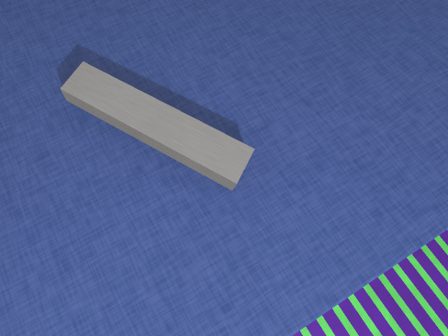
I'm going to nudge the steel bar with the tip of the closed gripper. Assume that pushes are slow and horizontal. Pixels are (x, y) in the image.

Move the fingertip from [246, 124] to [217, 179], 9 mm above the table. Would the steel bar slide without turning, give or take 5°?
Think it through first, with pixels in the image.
In the image, it goes mostly down.
The center of mass is at [154, 123].
The push's line passes right of the center of mass.
Pushing down, right of the center of mass, turns it clockwise.
Answer: No.
